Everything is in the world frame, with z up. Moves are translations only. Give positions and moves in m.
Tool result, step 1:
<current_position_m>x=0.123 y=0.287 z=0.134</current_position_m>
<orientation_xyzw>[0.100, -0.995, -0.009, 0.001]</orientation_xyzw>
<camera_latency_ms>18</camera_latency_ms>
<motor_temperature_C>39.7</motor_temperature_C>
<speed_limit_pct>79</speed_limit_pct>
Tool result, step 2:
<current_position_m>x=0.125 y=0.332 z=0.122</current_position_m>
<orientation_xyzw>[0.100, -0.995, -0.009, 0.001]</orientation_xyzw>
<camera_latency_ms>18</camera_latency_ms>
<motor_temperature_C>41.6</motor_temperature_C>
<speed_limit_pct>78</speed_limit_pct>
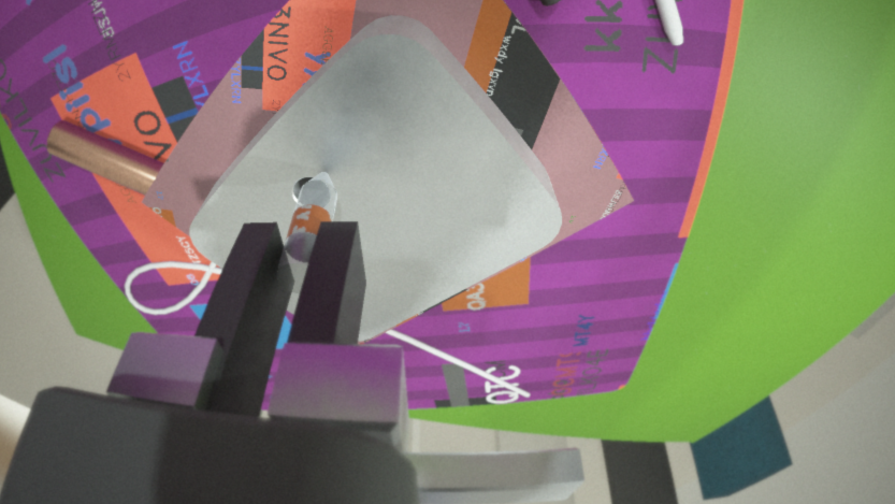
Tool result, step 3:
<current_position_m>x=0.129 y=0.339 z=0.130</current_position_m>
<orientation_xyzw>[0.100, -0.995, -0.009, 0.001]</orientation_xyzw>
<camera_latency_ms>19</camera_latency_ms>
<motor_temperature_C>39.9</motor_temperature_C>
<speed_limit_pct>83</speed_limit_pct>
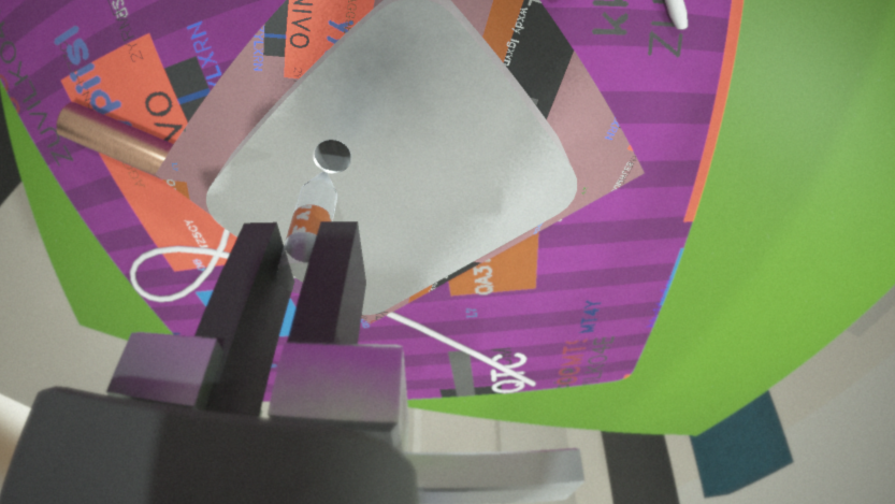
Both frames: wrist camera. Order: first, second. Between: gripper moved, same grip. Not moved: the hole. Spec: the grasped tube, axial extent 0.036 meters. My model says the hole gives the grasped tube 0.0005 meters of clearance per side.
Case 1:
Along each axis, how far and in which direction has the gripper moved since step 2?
x=0.004 y=0.007 z=0.008
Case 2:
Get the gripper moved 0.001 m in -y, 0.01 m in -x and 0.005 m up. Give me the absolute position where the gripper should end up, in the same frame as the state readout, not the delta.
x=0.119 y=0.338 z=0.135
